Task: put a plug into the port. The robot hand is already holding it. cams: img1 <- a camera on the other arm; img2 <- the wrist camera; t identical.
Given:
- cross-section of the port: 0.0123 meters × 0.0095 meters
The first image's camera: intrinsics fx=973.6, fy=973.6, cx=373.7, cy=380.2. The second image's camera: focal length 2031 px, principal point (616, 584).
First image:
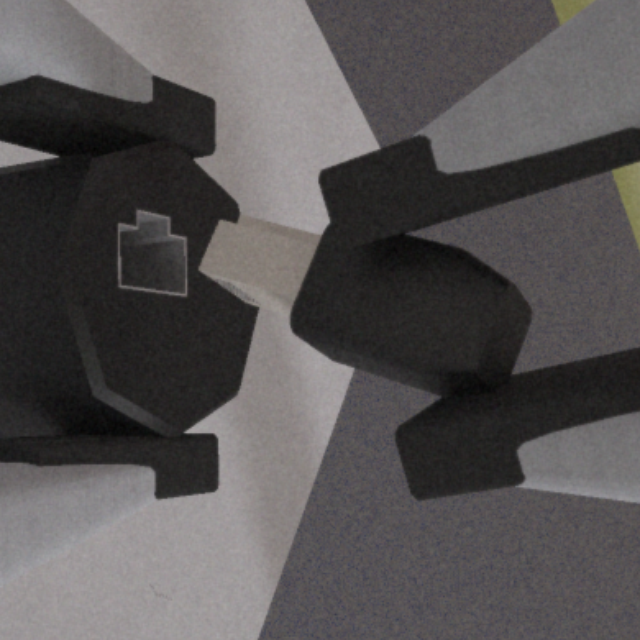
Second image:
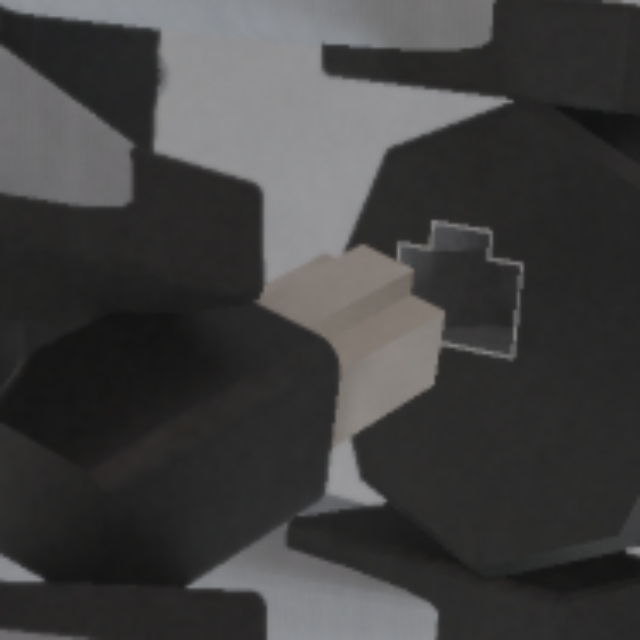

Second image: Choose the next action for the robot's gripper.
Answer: Swing the plug's tail end 17 deg up in the image and 2 deg towards the camera, pivoting on its tip. Turn it 16 deg counterclockwise, as seen from its tail end. Shift the plug 1.1 mm up in the image and 1.1 mm away from the camera. Then push it straight in.
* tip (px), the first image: (232, 262)
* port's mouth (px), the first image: (153, 261)
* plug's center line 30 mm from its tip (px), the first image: (446, 323)
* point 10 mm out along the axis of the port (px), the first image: (216, 255)
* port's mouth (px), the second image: (455, 299)
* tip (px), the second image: (381, 317)
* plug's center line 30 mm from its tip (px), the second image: (115, 467)
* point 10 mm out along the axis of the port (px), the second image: (381, 303)
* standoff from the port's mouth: 11.5 mm
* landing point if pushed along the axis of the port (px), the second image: (467, 312)
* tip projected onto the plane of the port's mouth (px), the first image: (160, 269)
